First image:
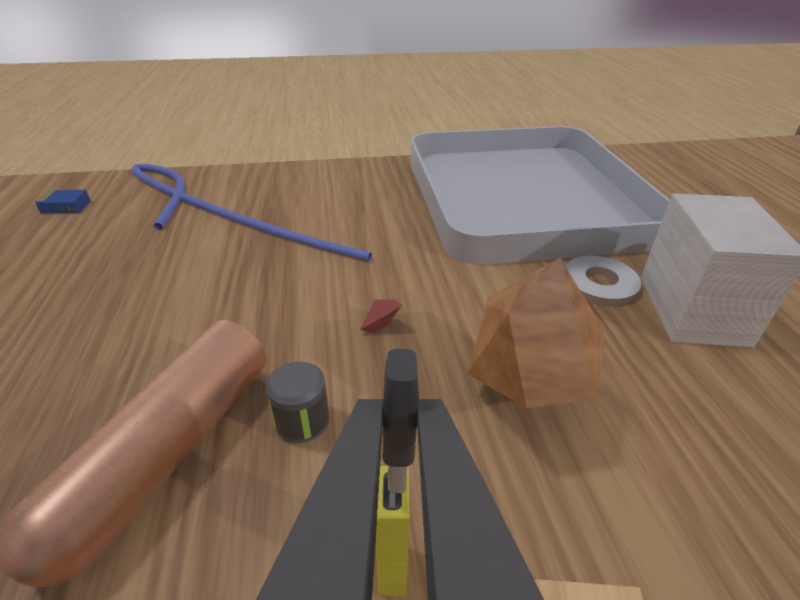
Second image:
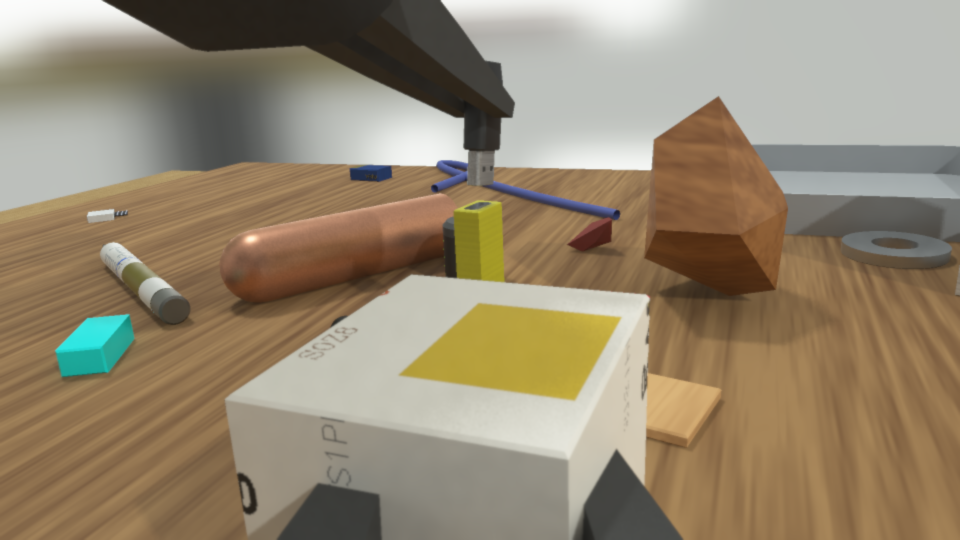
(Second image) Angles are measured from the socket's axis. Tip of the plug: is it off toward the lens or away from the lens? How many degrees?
Toward the lens, 5°

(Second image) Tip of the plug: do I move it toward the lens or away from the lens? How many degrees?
Away from the lens, 5°

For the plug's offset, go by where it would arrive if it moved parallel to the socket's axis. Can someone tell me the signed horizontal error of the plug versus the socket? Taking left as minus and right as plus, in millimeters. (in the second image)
+1.2 mm

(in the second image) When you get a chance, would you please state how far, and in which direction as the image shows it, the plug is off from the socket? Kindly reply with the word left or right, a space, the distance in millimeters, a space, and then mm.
right 1.2 mm

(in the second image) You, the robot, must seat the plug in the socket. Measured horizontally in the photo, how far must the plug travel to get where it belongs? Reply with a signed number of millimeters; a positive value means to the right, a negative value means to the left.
-1.2 mm

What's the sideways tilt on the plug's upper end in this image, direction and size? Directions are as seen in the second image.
Right, 5°

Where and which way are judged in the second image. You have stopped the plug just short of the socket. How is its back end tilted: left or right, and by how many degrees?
Right, 5°

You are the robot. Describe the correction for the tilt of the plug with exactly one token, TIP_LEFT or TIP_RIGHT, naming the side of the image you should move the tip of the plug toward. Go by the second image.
TIP_RIGHT
